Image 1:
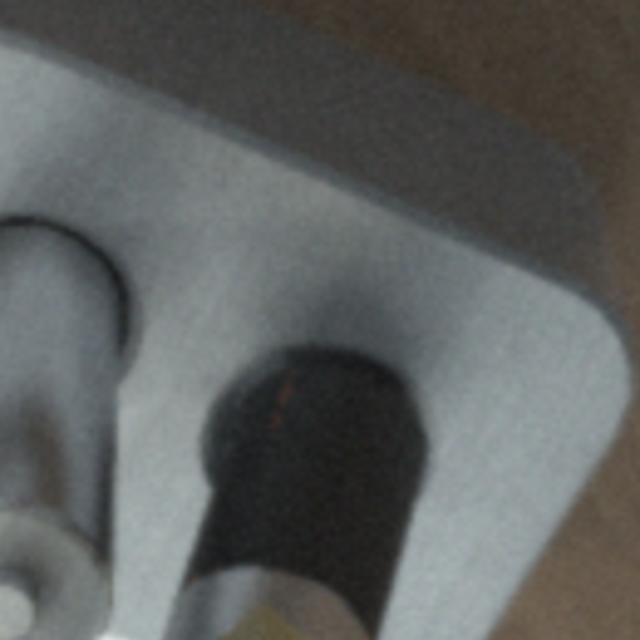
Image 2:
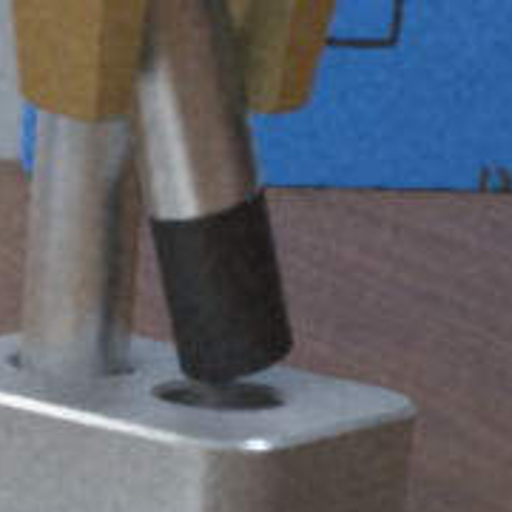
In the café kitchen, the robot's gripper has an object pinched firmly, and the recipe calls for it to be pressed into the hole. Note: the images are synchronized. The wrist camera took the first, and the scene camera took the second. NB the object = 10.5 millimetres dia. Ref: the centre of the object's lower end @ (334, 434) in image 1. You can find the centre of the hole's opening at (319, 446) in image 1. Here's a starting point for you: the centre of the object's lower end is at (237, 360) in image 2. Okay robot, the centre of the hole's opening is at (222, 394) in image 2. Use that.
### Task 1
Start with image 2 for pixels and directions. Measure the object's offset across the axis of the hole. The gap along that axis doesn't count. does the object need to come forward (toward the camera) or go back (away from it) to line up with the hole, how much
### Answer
forward, 2 mm

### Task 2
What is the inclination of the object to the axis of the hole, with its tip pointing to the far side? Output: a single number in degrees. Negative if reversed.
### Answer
10

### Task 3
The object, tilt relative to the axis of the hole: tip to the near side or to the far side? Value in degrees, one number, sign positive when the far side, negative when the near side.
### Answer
10

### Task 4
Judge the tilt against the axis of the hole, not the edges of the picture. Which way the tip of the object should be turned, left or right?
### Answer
It should be turned to the left.

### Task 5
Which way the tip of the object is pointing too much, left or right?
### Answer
It points too much to the right.
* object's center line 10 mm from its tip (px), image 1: (294, 563)
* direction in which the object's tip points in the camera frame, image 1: [0.24, -0.70, 0.68]
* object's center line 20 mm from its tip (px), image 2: (195, 151)
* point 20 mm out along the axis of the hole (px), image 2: (244, 171)
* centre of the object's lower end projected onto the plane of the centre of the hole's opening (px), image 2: (234, 390)
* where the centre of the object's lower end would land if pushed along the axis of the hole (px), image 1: (332, 408)

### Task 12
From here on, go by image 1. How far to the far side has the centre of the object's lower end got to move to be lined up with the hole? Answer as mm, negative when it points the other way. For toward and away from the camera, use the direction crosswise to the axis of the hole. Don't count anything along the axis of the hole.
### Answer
2

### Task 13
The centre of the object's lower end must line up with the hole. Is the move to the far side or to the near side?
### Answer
far side
